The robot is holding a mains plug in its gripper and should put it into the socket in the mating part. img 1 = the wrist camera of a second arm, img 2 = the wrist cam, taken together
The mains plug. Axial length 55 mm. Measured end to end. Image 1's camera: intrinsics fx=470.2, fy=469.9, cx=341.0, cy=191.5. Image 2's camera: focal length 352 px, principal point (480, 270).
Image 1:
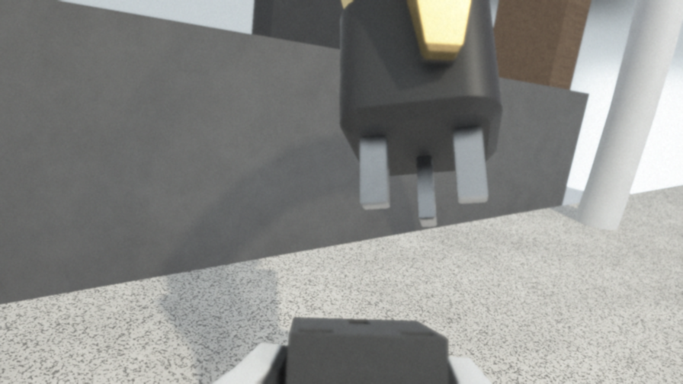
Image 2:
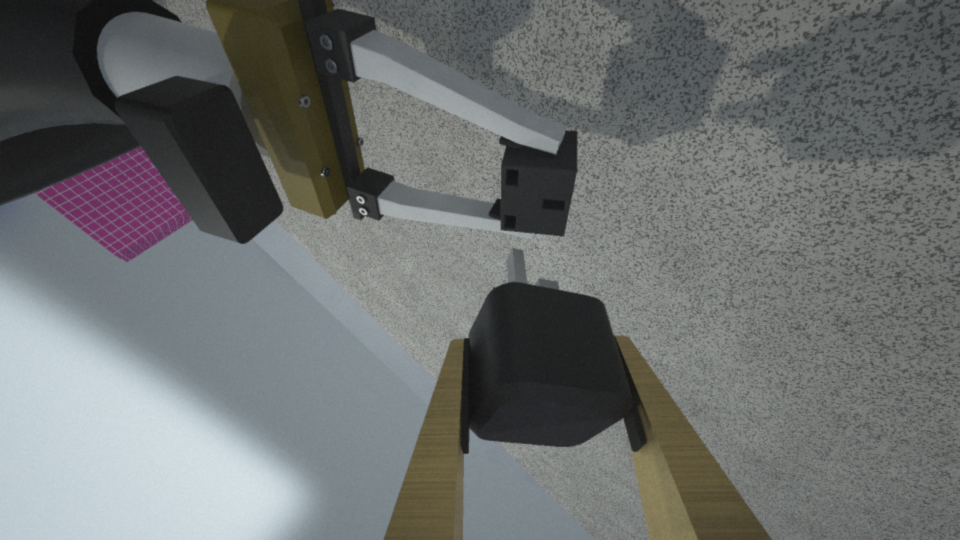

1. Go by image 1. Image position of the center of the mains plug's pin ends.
(426, 215)

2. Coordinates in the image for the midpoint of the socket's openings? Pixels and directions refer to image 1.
(361, 325)

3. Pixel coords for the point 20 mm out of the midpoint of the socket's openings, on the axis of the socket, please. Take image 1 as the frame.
(364, 240)

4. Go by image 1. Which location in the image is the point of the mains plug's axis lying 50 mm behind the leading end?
(417, 44)

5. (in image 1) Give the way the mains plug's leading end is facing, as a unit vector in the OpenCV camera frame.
[-0.01, 0.95, -0.33]

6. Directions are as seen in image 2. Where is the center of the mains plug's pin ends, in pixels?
(527, 278)

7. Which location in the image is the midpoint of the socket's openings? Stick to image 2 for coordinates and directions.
(534, 203)

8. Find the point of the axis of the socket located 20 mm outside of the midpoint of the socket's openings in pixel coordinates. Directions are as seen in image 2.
(530, 237)

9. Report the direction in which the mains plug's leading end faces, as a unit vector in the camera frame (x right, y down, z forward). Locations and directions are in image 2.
[0.00, -0.74, 0.68]

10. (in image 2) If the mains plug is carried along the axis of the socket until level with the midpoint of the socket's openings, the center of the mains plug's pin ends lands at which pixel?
(533, 232)

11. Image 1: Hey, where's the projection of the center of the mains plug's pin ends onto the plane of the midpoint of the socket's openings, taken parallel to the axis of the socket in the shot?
(424, 327)

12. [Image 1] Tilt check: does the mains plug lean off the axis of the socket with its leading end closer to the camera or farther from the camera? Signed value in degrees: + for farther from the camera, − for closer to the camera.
-10

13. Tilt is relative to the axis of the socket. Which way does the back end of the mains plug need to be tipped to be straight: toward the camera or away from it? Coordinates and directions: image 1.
The back end needs to be tipped toward the camera.

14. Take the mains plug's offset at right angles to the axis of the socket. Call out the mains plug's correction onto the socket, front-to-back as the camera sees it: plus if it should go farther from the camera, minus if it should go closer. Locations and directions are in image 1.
-3.5 mm

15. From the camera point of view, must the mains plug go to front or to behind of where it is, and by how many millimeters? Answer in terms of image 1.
To front, 3.5 mm

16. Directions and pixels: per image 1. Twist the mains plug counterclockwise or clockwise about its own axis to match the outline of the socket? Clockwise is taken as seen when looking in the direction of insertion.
counterclockwise

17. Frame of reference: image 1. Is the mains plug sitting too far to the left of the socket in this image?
No

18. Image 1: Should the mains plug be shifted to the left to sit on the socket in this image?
Yes
